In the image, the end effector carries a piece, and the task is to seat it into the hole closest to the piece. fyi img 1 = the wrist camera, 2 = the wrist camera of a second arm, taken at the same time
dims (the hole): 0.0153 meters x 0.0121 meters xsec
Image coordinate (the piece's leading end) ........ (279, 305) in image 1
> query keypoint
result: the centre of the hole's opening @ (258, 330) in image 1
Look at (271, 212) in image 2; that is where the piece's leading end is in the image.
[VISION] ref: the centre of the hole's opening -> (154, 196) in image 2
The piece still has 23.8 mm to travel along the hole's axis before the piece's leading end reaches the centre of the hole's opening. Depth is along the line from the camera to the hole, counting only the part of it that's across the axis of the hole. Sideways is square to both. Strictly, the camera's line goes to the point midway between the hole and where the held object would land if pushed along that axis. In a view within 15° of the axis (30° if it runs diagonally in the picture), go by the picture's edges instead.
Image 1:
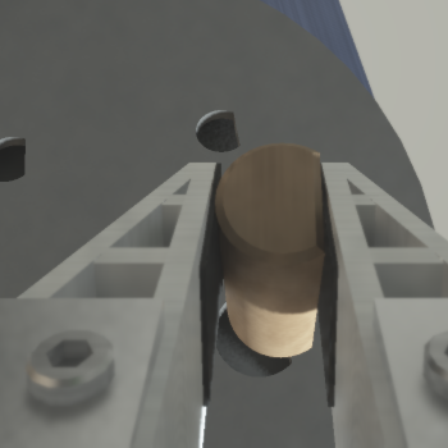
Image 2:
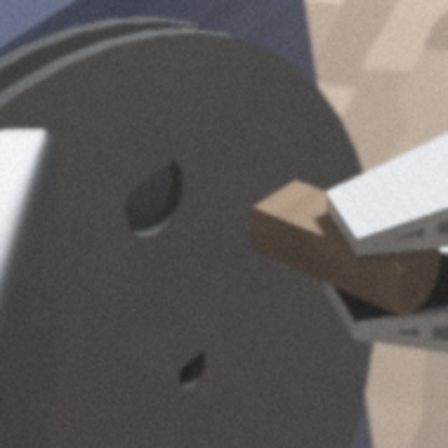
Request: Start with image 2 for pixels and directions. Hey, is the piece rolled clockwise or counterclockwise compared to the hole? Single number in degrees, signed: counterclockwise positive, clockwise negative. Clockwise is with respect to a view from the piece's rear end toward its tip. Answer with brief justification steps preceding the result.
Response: Across its tip, its midline runs from (270, 236) to (271, 188)
Matched to the hole, that would run from (273, 234) to (268, 190)
So it's rolled about 11° clockwise
So: -11
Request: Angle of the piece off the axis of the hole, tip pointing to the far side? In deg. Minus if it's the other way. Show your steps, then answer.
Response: Tip at (271, 212)
30 mm back along its center line: (411, 270)
If it were straight, that would be at (407, 268)
The difference has a component of 5.3 px to the far side
At about 3.03 px/mm, that's 5.3 / 3.03 = 1.7 mm
Its rear end leans asin(1.7 / 30) = 3° that way, so its tip points to the near side
So: -3
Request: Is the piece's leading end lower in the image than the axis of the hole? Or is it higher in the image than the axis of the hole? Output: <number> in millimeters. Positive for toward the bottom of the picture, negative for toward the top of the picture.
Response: -5.3
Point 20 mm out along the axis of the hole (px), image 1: (262, 279)
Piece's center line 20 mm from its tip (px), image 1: (281, 243)
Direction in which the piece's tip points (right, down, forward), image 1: [0.00, 0.62, 0.78]
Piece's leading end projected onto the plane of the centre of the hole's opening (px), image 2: (175, 174)
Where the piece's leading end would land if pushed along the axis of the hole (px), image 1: (272, 365)
